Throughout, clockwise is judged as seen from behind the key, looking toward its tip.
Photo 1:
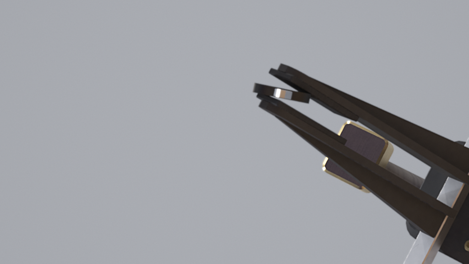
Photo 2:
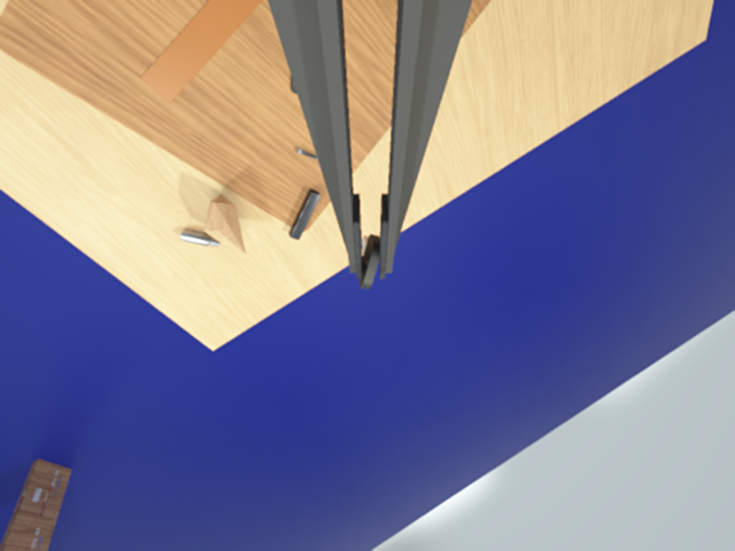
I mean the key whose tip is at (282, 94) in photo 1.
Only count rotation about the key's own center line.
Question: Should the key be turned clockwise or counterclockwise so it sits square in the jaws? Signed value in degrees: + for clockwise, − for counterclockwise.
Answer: -16

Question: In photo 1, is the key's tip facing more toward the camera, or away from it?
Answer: Toward
